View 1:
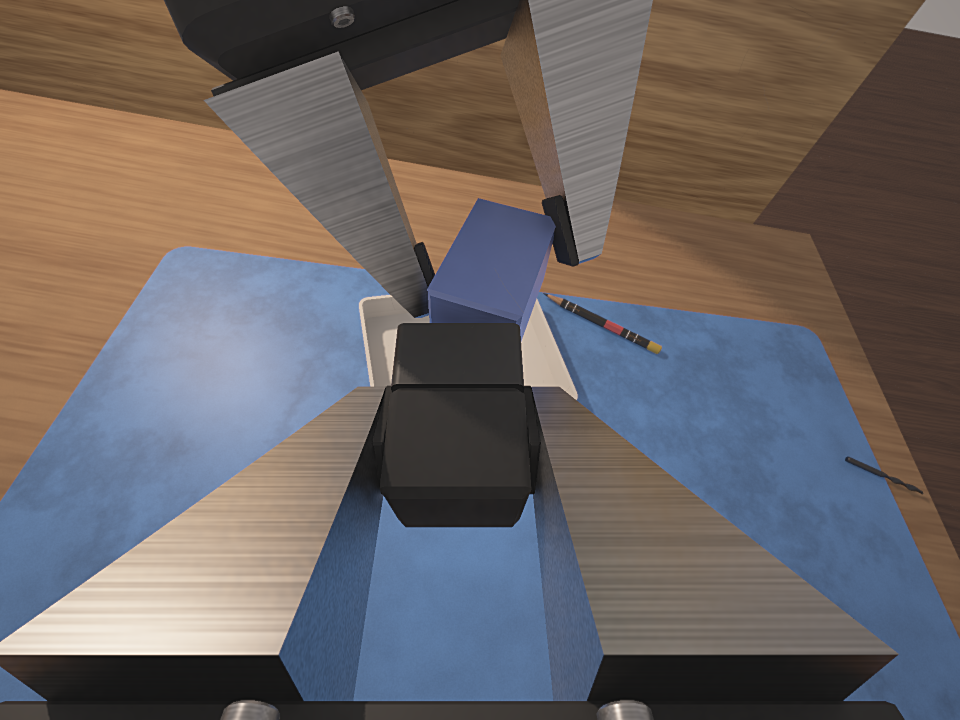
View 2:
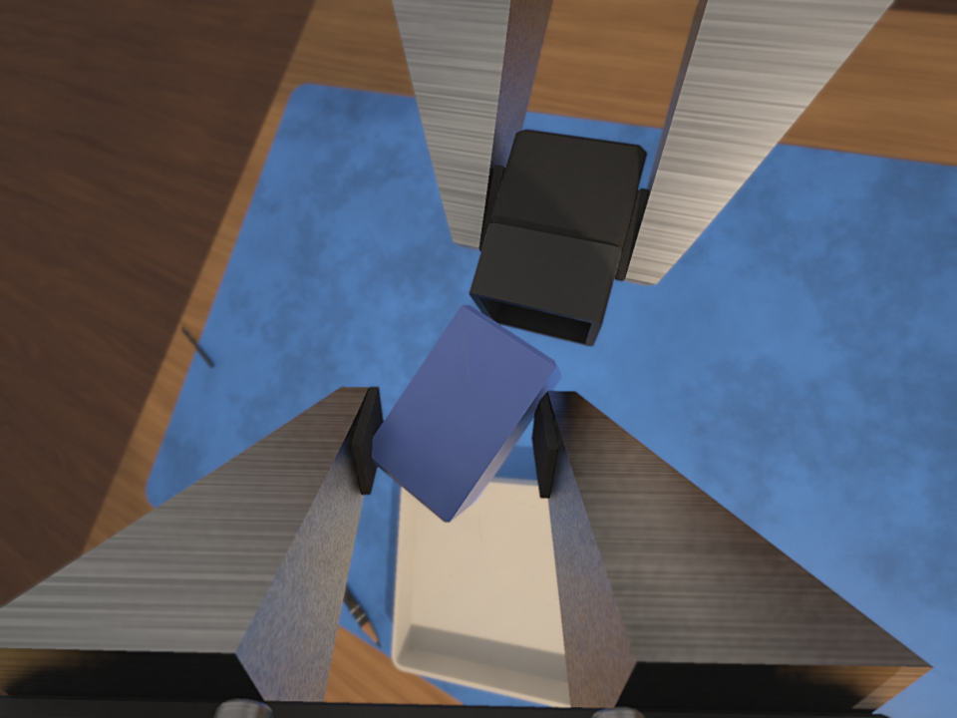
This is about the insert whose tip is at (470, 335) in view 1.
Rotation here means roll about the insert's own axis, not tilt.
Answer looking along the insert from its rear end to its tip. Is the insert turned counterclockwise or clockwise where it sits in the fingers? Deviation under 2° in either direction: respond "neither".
Counterclockwise
